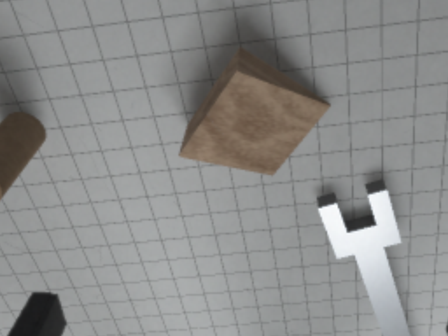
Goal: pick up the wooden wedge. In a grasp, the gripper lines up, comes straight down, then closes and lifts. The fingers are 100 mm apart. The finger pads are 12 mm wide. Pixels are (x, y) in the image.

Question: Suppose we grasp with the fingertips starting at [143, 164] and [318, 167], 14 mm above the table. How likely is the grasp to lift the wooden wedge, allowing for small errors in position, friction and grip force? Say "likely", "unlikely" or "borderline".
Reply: unlikely
